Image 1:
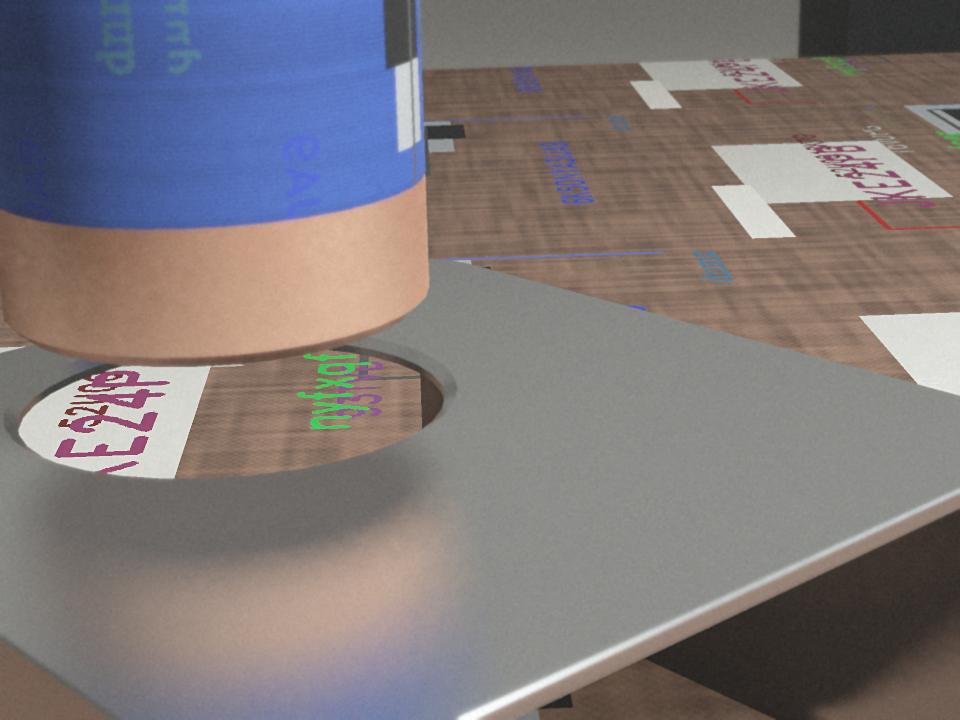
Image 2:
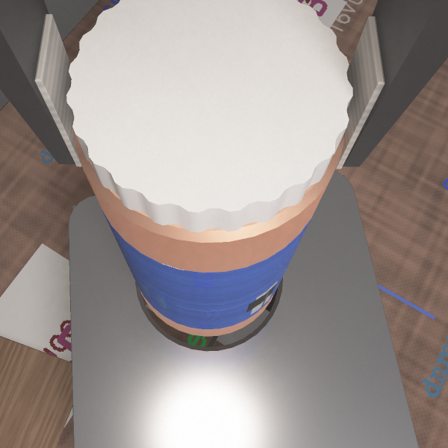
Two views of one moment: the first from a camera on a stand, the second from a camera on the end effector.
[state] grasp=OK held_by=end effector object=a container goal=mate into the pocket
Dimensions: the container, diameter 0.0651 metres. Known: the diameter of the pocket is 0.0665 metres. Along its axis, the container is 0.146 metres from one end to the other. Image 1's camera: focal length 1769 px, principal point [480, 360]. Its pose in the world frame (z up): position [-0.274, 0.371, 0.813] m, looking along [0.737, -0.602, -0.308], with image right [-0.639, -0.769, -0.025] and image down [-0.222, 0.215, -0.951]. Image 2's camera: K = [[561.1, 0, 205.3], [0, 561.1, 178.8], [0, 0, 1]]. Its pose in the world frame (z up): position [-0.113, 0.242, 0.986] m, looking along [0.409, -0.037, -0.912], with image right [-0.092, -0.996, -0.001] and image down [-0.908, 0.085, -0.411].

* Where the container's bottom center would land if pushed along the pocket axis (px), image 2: [207, 271]
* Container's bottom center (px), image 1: [219, 305]

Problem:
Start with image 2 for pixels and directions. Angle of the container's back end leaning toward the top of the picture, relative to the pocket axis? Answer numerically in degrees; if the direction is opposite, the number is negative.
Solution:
0
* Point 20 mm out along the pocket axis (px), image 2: [209, 263]
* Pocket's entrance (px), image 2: [209, 274]
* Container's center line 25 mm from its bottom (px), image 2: [208, 247]
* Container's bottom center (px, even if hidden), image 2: [207, 263]
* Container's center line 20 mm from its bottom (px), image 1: [210, 178]
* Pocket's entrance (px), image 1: [233, 395]
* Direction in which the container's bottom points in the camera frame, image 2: [0.00, 0.41, 0.91]

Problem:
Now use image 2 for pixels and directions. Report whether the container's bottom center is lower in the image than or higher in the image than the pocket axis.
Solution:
Higher

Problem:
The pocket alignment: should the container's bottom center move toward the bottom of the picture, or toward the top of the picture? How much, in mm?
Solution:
1.3 mm down

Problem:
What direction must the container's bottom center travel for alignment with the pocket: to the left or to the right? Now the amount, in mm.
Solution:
0.6 mm right

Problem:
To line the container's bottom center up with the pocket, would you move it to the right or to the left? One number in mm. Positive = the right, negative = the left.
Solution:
0.6
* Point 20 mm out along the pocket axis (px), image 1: [224, 272]
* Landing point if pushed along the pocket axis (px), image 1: [226, 393]
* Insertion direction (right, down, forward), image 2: [0.00, 0.41, 0.91]
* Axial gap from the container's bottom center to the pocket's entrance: 14.5 mm
